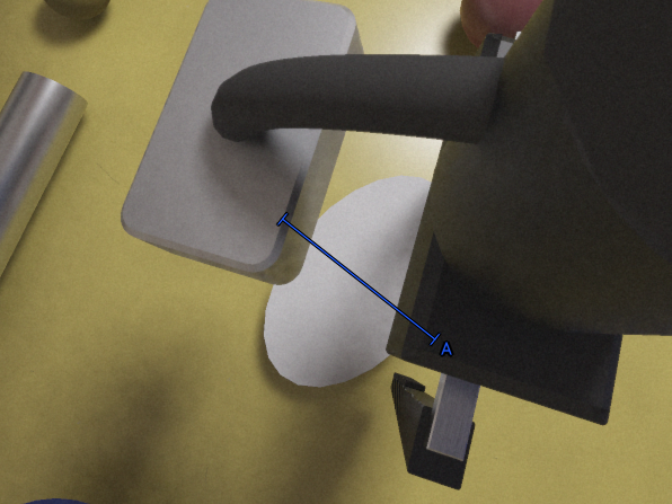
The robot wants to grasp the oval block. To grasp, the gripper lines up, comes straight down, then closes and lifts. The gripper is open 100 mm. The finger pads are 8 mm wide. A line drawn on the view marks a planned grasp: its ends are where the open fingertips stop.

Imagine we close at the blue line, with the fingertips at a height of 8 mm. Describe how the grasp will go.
It's held firmly, and lifts cleanly.
